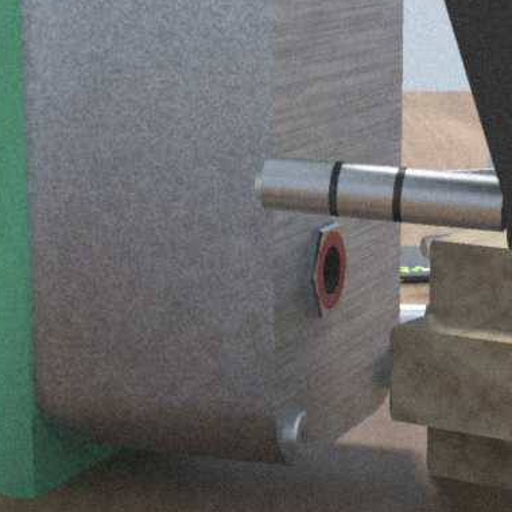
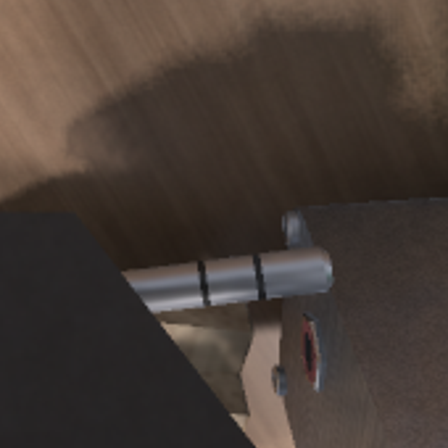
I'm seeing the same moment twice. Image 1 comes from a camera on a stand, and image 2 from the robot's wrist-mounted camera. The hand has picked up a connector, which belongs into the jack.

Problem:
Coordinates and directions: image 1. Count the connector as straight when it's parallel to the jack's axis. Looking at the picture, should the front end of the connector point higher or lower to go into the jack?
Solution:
lower

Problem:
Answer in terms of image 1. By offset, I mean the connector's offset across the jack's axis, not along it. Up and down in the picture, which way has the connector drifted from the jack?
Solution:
Up

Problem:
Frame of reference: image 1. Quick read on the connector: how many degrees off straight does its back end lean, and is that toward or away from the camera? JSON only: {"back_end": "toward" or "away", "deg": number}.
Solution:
{"back_end": "away", "deg": 8.2}

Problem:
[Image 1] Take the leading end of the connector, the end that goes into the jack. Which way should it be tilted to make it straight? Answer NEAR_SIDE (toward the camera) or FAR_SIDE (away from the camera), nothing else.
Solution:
FAR_SIDE

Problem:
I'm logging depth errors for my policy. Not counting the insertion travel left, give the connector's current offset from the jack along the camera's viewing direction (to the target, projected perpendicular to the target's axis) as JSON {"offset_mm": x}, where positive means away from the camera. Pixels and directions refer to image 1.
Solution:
{"offset_mm": -34.3}

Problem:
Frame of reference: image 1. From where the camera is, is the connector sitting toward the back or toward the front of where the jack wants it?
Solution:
front
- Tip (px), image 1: (259, 181)
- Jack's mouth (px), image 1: (331, 270)
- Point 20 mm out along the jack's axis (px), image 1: (474, 280)
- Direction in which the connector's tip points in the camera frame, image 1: [-0.97, -0.11, 0.20]
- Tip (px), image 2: (329, 267)
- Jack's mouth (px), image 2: (308, 351)
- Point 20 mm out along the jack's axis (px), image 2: (190, 357)
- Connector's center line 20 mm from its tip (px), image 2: (182, 286)
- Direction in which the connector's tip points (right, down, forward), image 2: [0.96, -0.15, -0.22]
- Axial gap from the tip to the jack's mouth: 3.0 mm
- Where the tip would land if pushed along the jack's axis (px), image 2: (352, 266)
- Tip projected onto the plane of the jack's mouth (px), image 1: (236, 180)
